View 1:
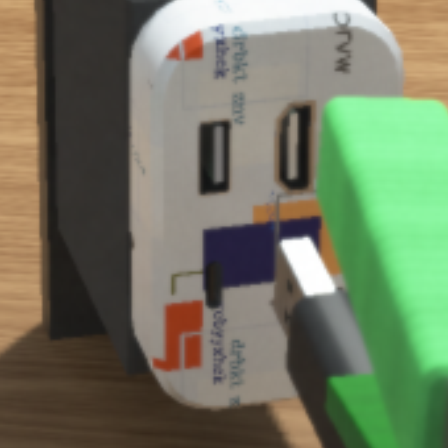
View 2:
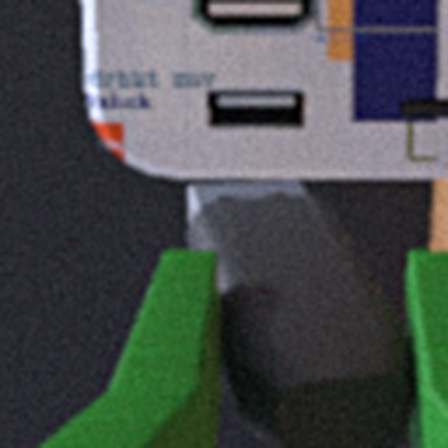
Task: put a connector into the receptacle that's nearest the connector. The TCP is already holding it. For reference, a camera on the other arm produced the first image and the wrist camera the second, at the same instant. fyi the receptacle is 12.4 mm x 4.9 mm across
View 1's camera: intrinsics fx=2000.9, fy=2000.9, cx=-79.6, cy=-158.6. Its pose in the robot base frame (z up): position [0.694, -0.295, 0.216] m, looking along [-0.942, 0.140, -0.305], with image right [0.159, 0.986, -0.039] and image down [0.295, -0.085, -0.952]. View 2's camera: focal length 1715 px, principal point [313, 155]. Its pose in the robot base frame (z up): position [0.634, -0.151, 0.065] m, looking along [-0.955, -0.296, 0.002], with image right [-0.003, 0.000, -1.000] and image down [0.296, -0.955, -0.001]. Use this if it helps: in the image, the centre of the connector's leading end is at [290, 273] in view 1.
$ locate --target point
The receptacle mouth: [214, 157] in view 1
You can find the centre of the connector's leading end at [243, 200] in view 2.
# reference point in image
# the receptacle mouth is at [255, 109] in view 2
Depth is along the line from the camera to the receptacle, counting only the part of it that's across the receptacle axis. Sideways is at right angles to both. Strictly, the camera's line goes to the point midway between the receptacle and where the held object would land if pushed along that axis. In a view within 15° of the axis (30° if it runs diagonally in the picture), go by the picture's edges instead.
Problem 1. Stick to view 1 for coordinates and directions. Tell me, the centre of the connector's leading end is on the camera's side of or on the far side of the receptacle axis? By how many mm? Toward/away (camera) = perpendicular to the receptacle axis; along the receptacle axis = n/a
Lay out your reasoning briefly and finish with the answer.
View 1: tip at [290, 273], receptacle at [214, 157]
View 2: tip at [243, 200], receptacle at [255, 109]
Let g be the gap along the axis, d the offset away from view 1's camera, and s the offset to the right in view 1
s ≈ -0.1 mm
In view 1 it looks 18.8 mm out along the axis: 0.52 g + 0.85 d = 18.8
In view 2 it looks 10.0 mm out along the axis: 0.27 g - 0.59 d - 0.76 s = 10.0
Solving: g = 36.4 mm, d = -0.2 mm
=> Camera's side, 0.2 mm
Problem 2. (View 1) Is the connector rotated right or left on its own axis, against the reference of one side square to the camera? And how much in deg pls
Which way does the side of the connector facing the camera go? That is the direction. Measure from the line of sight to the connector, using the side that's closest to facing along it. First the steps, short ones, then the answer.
Across its tip, its midline runs from [275, 274] to [306, 271]
Square to the camera, that would run from [275, 279] to [305, 266]
So it's rolled about 24° right
=> Right, 24 deg
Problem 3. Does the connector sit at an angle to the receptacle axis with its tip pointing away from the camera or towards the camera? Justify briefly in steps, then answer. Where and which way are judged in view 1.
If it were straight, the connector would be seen about 35° from end-on
It's seen about 45° from end-on
Its back end leans 45 - 35 = 10° away from the camera, so its tip points towards the camera
=> Towards
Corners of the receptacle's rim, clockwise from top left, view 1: [199, 123], [229, 119], [229, 191], [199, 195]
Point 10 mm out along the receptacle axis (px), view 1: [234, 187]
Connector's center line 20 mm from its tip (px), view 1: [340, 374]
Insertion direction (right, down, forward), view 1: [-0.16, -0.30, 0.94]
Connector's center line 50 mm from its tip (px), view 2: [335, 397]
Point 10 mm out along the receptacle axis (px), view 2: [252, 131]
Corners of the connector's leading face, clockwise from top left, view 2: [188, 184], [298, 177], [298, 217], [189, 223]
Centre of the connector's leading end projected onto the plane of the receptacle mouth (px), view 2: [255, 110]
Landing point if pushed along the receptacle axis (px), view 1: [213, 157]
